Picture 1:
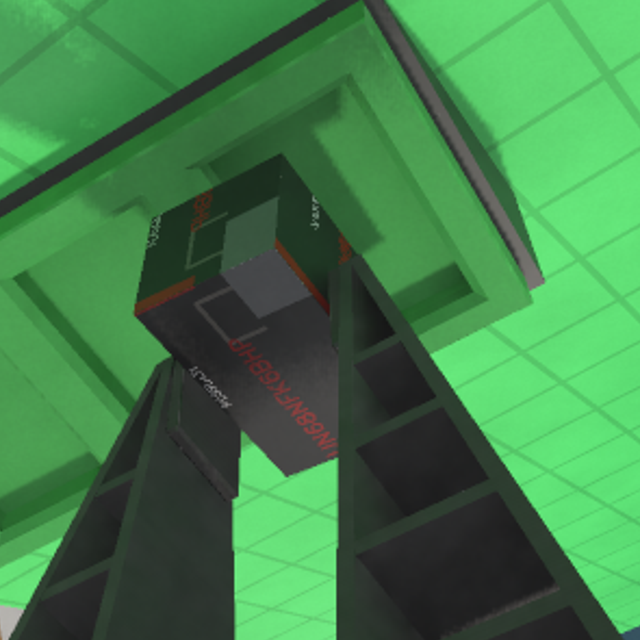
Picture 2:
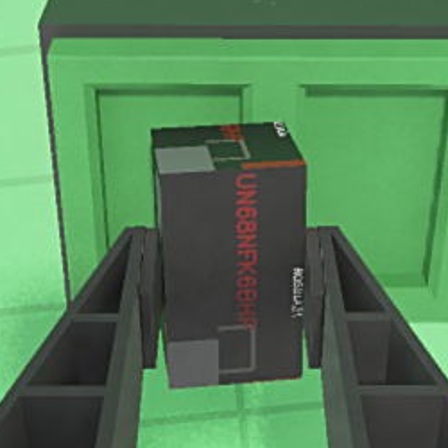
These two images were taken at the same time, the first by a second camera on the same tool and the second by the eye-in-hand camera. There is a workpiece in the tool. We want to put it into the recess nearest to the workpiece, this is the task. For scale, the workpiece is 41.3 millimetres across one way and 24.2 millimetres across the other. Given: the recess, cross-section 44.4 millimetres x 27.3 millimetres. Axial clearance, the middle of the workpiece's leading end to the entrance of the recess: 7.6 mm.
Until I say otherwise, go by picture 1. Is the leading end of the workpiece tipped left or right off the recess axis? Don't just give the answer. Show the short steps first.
Leading end at [287, 275]
20 mm back along its center line: [281, 361]
If it were straight, that would be at [287, 342]
The difference has a component of 7.2 px left
At about 6.66 px/mm, that's 7.2 / 6.66 = 1.1 mm
Its rear end leans asin(1.1 / 20) = 3° that way, so its leading end points right
=> right
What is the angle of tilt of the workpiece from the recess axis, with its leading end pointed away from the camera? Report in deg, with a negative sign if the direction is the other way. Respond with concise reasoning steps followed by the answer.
Leading end at [287, 275]
20 mm back along its center line: [281, 361]
If it were straight, that would be at [287, 342]
The difference has a component of 19.1 px farther from the camera
At about 5.55 px/mm, that's 19.1 / 5.55 = 3.4 mm
Its rear end leans asin(3.4 / 20) = 10° that way, so its leading end points closer to the camera
=> -10
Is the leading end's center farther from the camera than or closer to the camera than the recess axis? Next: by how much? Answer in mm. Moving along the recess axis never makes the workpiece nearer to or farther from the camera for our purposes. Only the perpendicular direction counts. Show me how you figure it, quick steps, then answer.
Picture 1: leading end at [287, 275], recess at [341, 236]
Picture 2: leading end at [219, 228], recess at [171, 198]
Let g be the gap along the axis, d the offset away from picture 1's camera, and s the offset to the right in picture 1
s ≈ -9.2 mm
In picture 1 it looks 5.4 mm out along the axis: 0.47 g + 0.88 d + 0.04 s = 5.4
In picture 2 it looks 4.8 mm out along the axis: 0.5 g - 0.8 d - 0.33 s = 4.8
Solving: g = 7.6 mm, d = 2.5 mm
=> 2.5 mm farther
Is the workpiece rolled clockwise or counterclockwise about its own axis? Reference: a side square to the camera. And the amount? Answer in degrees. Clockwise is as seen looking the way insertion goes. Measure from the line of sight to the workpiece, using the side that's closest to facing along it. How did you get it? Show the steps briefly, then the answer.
Across its leading end, its midline runs from [225, 303] to [351, 246]
Square to the camera, that would run from [212, 270] to [361, 280]
So it's rolled about 35° counterclockwise
=> 35° counterclockwise
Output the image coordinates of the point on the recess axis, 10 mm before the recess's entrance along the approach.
[344, 266]
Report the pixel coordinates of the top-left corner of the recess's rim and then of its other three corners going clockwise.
[198, 172], [345, 87], [475, 297], [338, 366]
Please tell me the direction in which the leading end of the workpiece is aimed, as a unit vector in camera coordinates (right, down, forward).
[0.04, -0.70, 0.71]
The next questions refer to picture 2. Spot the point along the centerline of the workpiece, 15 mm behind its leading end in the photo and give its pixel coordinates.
[229, 263]
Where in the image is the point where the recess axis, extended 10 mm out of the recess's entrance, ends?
[169, 225]
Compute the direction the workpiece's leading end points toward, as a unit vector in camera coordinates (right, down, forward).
[-0.13, -0.46, 0.88]
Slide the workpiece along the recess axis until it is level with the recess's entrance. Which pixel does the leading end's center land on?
[219, 208]
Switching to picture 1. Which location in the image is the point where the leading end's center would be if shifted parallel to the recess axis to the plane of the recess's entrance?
[287, 253]
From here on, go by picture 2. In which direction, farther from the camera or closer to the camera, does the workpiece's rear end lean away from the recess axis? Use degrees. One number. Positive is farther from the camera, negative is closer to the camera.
-8
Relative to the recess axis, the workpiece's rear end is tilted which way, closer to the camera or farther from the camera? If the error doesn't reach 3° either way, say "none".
closer
